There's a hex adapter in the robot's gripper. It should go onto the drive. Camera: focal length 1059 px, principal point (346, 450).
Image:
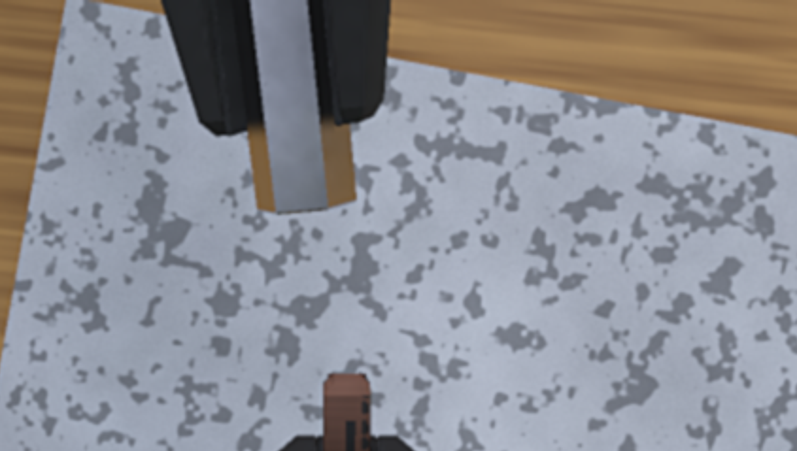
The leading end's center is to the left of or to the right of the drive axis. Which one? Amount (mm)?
left, 5.0 mm

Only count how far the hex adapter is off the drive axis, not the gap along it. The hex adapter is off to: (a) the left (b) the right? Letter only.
a

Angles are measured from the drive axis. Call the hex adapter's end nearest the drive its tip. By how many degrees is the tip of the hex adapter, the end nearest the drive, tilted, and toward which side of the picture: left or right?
6° to the right

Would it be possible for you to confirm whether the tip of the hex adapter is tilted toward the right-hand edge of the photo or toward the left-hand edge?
It is tilted toward the right-hand edge.

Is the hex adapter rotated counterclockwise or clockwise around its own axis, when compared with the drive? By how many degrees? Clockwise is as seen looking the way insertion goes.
clockwise, 4 degrees

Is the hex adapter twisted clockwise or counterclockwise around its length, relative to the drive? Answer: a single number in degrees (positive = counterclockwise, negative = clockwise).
-4

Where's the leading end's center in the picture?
(306, 206)

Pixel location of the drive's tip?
(346, 377)

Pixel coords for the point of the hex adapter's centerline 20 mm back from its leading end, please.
(288, 37)

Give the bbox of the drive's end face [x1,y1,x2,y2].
[327, 371, 366, 382]

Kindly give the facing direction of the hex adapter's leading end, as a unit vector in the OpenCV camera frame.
[0.10, 0.94, 0.34]

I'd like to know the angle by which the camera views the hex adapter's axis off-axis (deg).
83 degrees

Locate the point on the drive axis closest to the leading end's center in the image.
(346, 207)

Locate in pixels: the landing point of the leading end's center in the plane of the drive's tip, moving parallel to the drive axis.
(309, 376)

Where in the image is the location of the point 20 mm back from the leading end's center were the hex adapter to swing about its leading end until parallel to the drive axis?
(304, 36)
